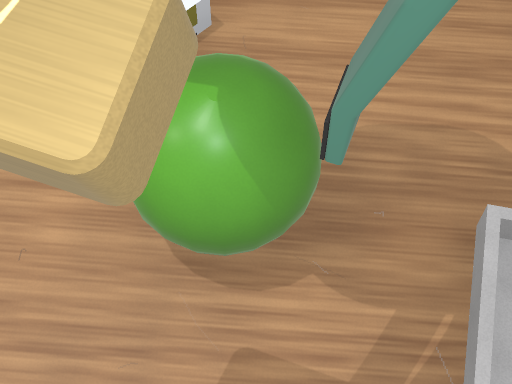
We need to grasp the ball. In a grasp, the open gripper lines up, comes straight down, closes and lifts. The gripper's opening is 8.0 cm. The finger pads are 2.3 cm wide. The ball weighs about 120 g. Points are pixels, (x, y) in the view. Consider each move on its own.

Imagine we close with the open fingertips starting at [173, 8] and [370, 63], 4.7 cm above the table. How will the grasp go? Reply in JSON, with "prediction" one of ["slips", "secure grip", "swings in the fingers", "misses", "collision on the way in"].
{"prediction": "misses"}

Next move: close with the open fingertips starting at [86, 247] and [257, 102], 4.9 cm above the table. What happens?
A finger hits the ball on the way in.
